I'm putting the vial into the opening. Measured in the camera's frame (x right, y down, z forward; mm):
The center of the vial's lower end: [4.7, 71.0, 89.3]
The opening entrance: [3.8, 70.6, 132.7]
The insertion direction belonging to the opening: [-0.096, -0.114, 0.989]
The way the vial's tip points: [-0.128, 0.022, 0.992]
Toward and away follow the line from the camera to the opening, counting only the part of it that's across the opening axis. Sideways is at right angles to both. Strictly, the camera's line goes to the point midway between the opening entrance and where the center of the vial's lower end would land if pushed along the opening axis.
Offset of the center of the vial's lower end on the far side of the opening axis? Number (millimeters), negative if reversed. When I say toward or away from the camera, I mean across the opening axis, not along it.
-5.0
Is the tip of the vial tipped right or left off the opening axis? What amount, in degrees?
Left, 3 degrees
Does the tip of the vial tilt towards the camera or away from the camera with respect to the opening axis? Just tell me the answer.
Away
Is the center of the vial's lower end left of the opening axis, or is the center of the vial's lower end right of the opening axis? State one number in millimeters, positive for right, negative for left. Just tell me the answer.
-2.5
